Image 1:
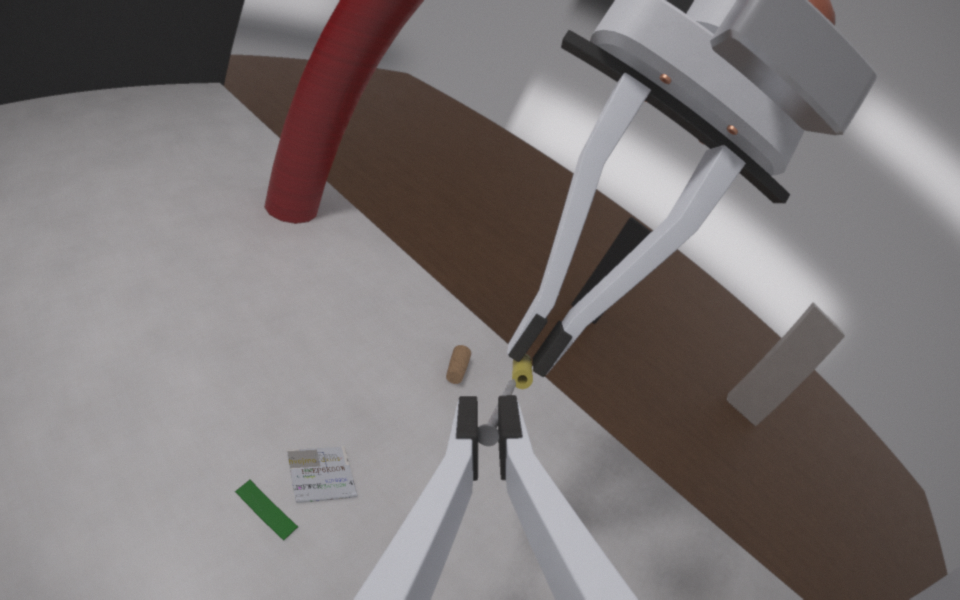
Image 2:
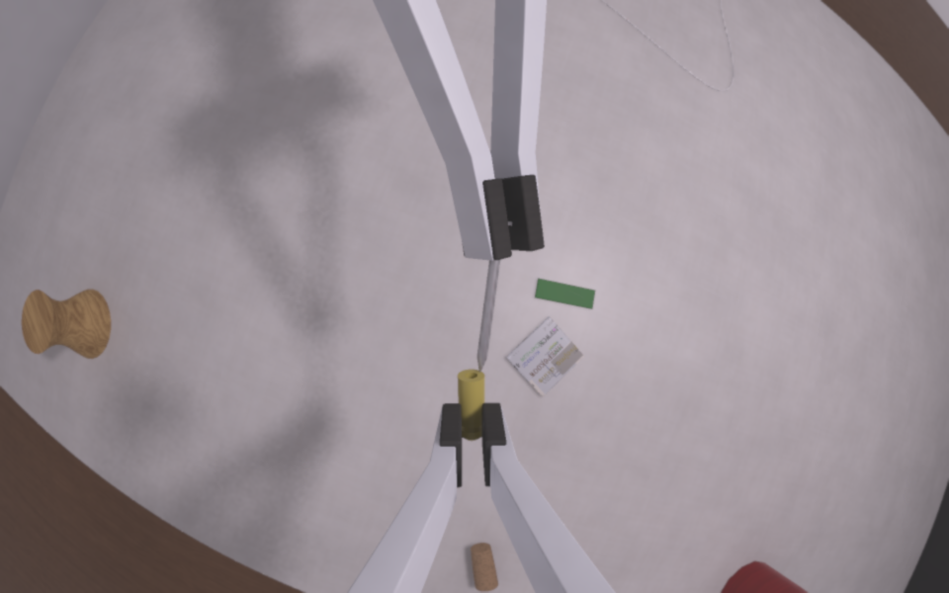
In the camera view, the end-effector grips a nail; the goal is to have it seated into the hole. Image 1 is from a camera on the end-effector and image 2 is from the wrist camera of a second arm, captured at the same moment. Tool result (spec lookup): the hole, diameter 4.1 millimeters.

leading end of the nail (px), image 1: (514, 379)
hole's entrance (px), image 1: (522, 379)
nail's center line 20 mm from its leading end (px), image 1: (504, 399)
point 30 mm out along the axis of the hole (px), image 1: (522, 411)
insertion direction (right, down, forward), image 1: [0.09, -0.18, 0.98]
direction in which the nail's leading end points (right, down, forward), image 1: [0.25, -0.18, 0.95]
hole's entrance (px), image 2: (471, 375)
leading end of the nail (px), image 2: (480, 372)
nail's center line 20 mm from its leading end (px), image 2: (488, 311)
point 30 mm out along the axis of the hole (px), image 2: (470, 283)
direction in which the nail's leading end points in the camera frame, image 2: [-0.12, 0.97, 0.19]
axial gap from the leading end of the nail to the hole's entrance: 0.2 mm
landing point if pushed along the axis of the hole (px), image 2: (480, 372)
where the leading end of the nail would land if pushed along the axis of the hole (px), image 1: (514, 379)
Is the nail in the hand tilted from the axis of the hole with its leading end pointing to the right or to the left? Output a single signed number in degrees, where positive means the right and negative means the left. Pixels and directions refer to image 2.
-7.3
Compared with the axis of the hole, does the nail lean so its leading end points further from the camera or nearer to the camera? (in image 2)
nearer
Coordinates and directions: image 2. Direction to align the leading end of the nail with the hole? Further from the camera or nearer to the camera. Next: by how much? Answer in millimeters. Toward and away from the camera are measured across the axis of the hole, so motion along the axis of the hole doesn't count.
1.8 mm nearer
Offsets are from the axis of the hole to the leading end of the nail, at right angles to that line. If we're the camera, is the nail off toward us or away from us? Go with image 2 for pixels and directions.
away from us
